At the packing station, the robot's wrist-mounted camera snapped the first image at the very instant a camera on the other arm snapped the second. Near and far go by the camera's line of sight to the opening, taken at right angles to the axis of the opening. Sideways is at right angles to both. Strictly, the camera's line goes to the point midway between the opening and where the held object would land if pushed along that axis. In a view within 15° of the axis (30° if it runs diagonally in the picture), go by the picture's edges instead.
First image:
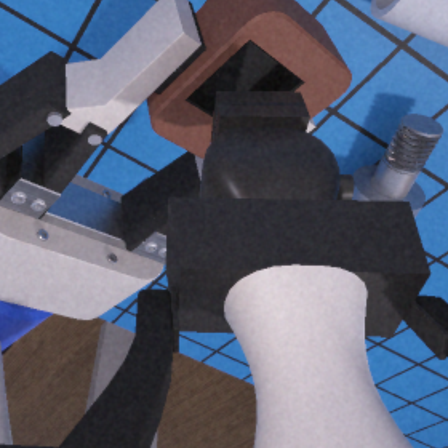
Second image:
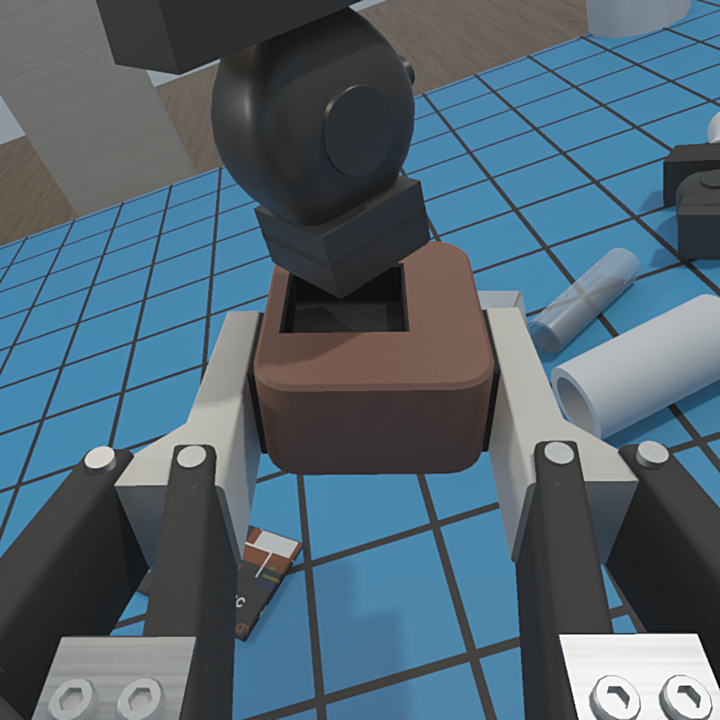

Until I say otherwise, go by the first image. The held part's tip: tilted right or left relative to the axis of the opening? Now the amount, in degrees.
right, 4 degrees

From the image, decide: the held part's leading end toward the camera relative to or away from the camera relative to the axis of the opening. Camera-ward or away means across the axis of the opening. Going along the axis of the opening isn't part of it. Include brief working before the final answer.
The first image: tip at x=251, y=123, opening at x=244, y=91
The second image: tip at x=350, y=255, opening at x=345, y=295
Let g be the gap along the axis, d the offset away from the first image's camera, and s the offset to the right in the first image
s ≈ -1.5 mm
In the first image it looks 9.3 mm out along the axis: 0.69 g + 0.73 d = 9.3
In the second image it looks 7.9 mm out along the axis: 0.83 g - 0.27 d + 0.49 s = 7.9
Solving: g = 11.1 mm, d = 2.2 mm
So: away

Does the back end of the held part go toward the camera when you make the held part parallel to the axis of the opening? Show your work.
Tip at x=251, y=123
50 mm back along its center line: x=282, y=258
If it were straight, that would be at x=308, y=276
The difference has a component of 19.8 px toward the camera
At about 2.13 px/mm, that's 19.8 / 2.13 = 9.3 mm
Its back end leans asin(9.3 / 50) = 11° that way, so its tip points away from the camera
So: no

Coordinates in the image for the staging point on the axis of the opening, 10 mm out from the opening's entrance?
x=253, y=114

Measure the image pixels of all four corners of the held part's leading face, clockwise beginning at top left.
x=217, y=90, x=297, y=91, x=282, y=153, x=210, y=152

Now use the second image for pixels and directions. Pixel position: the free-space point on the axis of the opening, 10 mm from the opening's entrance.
x=343, y=254

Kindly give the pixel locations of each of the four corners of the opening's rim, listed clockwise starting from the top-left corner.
x=293, y=265, x=401, y=264, x=406, y=329, x=282, y=331

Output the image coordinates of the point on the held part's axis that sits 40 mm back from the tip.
x=292, y=38

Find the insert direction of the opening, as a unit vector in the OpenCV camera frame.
[0.02, 0.77, 0.63]

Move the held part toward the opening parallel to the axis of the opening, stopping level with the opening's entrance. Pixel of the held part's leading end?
x=352, y=301

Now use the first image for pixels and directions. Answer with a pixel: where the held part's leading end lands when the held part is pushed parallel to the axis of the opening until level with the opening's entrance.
x=242, y=98

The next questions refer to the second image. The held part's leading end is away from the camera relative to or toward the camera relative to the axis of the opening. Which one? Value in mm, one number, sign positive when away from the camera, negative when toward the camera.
-2.4

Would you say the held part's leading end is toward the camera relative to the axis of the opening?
yes
